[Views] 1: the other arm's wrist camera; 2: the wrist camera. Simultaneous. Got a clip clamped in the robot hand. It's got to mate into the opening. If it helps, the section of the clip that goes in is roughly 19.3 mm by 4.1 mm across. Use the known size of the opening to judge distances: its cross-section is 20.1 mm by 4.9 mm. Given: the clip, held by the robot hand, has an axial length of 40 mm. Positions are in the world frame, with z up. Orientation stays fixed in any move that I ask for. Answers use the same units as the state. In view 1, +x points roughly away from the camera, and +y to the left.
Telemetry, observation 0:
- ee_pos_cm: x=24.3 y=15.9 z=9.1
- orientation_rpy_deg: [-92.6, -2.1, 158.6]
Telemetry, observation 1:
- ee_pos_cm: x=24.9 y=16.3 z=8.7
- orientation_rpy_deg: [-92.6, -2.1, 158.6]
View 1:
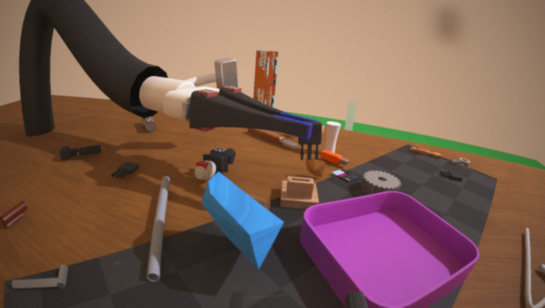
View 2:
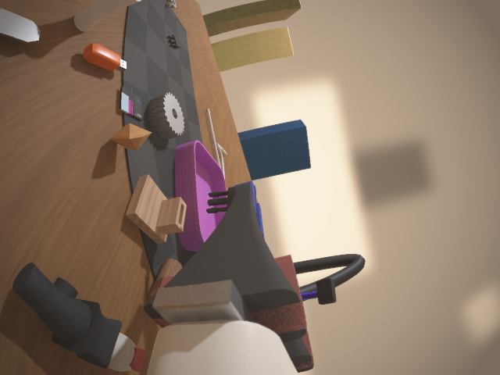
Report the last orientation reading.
[-92.6, -2.1, 158.6]
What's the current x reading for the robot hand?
24.9
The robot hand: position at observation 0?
x=24.3 y=15.9 z=9.1
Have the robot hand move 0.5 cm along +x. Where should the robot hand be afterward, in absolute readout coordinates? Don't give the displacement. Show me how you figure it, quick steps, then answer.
Now at x=24.9 y=16.3 z=8.7
Move by x=0.5 y=0.0 z=0.0
x: 24.9 + 0.5 = 25.4
y: 16.3 + 0.0 = 16.3
z: 8.7 + 0.0 = 8.7
So: x=25.4 y=16.3 z=8.7
